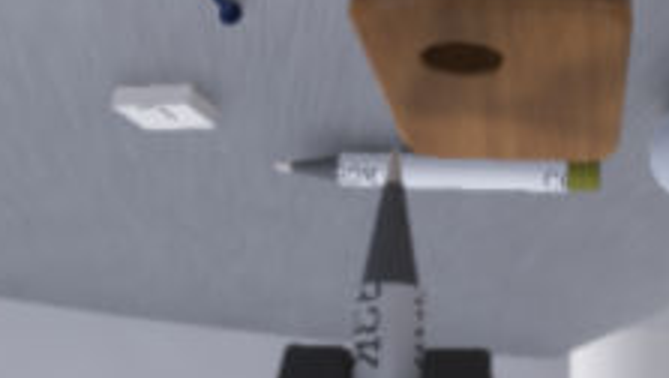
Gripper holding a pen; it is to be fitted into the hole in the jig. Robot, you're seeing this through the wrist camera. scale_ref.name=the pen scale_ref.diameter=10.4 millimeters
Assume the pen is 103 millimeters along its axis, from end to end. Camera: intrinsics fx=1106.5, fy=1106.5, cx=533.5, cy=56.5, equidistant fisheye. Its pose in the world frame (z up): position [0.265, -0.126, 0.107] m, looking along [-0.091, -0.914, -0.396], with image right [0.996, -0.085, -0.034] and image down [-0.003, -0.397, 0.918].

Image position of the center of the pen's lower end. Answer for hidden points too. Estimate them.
(394, 149)

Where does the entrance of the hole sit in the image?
(462, 60)

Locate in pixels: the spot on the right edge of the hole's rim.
(504, 64)

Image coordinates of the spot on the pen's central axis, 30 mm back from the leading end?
(388, 342)

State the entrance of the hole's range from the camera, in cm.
16.3 cm

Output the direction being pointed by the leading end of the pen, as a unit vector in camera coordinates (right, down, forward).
[-0.01, -0.92, 0.40]

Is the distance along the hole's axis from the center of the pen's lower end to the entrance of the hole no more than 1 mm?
no

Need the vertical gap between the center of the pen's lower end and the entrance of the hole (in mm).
10 mm

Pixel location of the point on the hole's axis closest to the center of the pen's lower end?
(458, 126)

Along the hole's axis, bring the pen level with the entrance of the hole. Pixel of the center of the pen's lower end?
(400, 87)

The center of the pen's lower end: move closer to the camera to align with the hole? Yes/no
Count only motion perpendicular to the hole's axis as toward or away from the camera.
yes

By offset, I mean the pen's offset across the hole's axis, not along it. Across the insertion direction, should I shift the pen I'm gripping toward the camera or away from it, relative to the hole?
I should shift it toward the camera.

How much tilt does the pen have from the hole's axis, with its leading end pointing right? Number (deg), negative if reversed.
-2

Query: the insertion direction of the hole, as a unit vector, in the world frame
[0.00, 0.00, -1.00]

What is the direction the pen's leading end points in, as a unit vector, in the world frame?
[-0.04, 0.00, -1.00]

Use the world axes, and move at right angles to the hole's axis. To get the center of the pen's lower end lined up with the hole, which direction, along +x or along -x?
+x

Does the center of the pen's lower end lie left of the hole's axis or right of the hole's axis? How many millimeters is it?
left, 9 mm

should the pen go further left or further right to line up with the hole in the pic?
further right

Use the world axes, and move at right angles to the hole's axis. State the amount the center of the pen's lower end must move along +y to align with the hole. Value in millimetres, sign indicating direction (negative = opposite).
+11

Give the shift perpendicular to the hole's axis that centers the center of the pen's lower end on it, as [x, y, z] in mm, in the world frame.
[11.5, 10.7, 0.0]

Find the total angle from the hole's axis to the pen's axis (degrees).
2 deg
